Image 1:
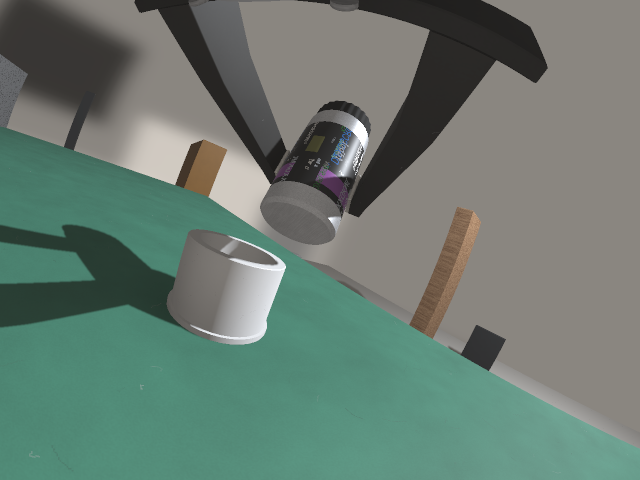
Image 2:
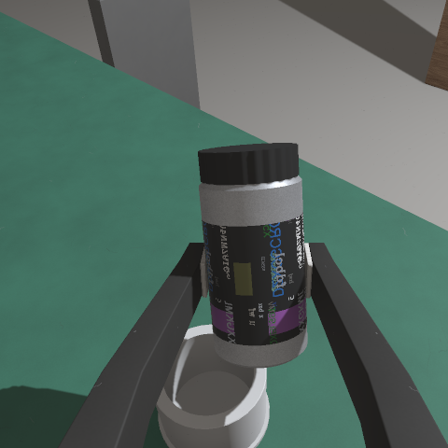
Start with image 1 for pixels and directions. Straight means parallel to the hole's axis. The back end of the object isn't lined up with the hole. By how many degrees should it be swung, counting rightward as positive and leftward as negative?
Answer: -5.2°
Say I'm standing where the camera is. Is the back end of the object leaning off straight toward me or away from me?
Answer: Away
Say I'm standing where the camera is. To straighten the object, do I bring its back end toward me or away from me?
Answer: Toward
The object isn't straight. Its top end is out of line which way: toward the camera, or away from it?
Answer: away
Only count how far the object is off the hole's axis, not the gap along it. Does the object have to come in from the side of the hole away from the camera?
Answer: No
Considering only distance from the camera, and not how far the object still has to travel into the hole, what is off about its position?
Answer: It is too close to the camera
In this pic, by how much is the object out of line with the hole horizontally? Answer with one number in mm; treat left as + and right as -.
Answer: -24.8 mm
